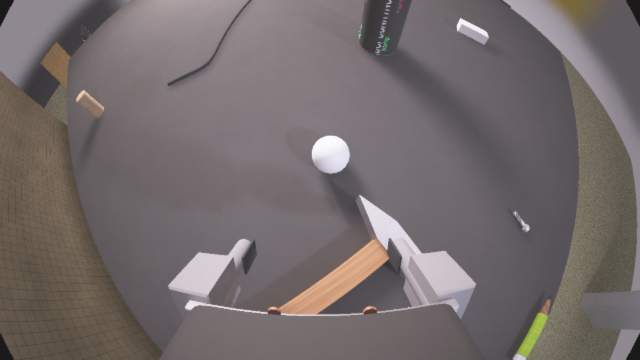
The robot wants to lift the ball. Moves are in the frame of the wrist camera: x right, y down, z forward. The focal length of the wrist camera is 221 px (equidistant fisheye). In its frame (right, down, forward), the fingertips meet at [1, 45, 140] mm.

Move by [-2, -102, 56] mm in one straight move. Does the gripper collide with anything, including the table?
No

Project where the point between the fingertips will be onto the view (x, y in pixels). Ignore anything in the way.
[319, 117]

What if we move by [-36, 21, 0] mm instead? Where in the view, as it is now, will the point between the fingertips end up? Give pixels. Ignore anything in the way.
[269, 275]

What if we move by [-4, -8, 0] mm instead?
[316, 236]

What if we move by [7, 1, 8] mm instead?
[332, 245]

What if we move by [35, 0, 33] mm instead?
[364, 234]

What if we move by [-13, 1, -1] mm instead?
[301, 250]

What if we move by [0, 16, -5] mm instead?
[321, 273]
